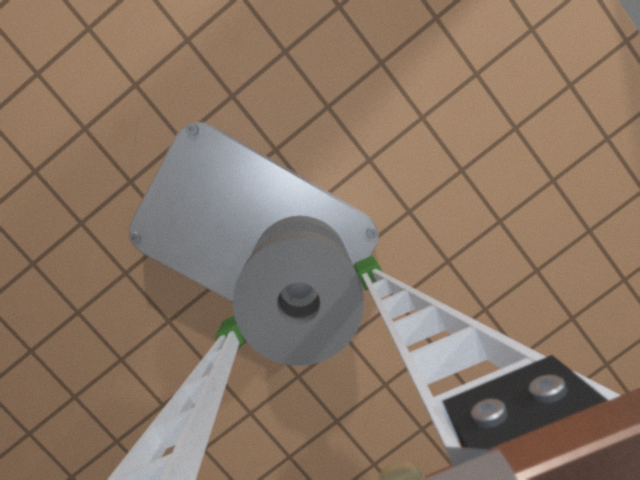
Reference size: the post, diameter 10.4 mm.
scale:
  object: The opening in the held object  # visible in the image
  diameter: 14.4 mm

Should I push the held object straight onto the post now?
Yes. It's lined up and straight, so guide it straight on.

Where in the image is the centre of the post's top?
(299, 285)

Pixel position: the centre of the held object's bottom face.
(299, 287)

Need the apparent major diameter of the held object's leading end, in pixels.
117

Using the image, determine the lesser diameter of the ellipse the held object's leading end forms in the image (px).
113

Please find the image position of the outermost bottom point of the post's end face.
(299, 298)

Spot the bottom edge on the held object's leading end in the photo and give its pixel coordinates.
(299, 343)

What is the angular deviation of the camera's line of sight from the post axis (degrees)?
15

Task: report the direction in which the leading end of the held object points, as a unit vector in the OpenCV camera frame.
[-0.02, -0.16, 0.99]

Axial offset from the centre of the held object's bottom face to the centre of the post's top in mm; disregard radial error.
Hard to tell from nearly end-on: about 0 to 19 mm. A look from the side would settle it.

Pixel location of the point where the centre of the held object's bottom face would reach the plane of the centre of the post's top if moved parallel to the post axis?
(299, 285)

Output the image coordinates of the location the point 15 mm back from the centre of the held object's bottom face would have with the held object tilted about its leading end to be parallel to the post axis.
(298, 299)
